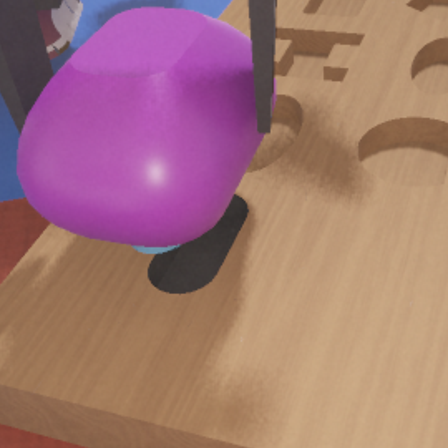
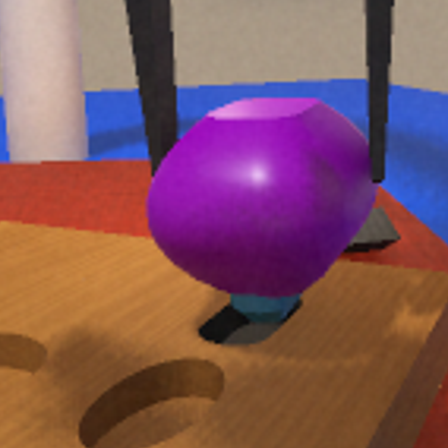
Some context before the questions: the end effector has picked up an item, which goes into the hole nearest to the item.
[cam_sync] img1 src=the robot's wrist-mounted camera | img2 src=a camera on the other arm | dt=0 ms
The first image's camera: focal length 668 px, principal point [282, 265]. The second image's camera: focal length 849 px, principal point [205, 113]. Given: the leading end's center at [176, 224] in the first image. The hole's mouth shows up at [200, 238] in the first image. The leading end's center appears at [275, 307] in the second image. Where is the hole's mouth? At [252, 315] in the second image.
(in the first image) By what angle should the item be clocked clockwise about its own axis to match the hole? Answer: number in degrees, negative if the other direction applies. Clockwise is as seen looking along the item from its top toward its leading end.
2.7
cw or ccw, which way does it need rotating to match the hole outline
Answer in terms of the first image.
cw
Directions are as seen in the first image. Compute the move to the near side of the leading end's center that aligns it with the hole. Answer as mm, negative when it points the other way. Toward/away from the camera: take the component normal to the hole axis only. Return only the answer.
3
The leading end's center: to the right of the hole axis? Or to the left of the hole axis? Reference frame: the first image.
left
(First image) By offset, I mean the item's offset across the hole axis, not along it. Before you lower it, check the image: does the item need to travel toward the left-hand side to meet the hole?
No
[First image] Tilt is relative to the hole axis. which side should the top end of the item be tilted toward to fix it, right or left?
left
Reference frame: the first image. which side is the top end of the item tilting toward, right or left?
right
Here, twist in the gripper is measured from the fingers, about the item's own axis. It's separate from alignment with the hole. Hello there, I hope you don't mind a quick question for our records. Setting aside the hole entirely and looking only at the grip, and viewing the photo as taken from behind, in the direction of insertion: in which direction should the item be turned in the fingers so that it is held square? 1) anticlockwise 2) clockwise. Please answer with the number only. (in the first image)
1
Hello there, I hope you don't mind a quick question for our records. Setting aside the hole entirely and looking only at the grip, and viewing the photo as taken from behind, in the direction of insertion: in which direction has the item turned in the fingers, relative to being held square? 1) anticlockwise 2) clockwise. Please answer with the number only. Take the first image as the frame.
2
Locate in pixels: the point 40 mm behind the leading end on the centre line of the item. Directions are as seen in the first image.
[145, 58]
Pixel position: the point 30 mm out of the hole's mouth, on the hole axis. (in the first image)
[175, 126]
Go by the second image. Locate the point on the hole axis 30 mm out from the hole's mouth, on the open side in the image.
[250, 182]
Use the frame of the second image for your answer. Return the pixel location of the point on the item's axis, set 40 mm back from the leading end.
[266, 125]
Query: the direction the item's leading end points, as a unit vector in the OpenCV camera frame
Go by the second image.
[0.06, 0.99, 0.15]
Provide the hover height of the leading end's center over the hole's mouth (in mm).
3 mm
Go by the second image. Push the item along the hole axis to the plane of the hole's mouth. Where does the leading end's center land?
[275, 320]
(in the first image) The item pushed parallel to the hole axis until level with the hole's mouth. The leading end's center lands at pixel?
[178, 234]
